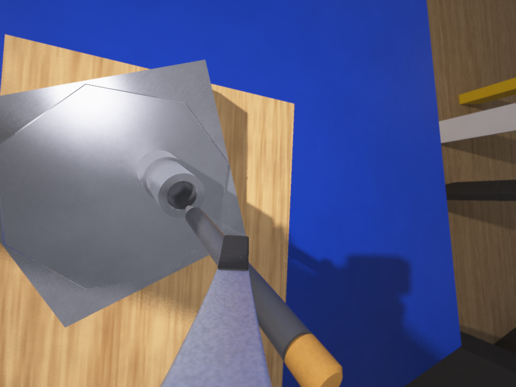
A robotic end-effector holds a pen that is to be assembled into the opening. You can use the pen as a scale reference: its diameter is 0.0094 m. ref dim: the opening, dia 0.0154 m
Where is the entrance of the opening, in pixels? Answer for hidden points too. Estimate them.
(182, 195)

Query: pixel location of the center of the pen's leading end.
(186, 205)

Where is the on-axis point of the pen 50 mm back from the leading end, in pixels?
(223, 252)

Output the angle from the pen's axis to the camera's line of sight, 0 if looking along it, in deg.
27°

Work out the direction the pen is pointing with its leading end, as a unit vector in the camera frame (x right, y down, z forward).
[-0.50, -0.32, 0.80]

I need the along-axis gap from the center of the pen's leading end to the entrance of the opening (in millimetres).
0 mm

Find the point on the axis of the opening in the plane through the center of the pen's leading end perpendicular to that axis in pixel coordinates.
(182, 196)

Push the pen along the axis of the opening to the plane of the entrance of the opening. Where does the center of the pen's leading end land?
(186, 205)

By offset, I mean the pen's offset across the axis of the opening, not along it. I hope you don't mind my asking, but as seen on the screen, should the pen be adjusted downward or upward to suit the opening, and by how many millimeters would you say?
Upward, 6 mm

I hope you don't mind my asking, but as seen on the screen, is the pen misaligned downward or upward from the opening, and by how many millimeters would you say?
Downward, 6 mm

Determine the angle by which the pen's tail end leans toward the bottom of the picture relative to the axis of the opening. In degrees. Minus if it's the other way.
+1

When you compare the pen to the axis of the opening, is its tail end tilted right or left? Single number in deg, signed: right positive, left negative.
-1

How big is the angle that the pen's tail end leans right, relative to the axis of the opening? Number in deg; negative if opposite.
-1

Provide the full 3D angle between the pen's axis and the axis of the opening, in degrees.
1°
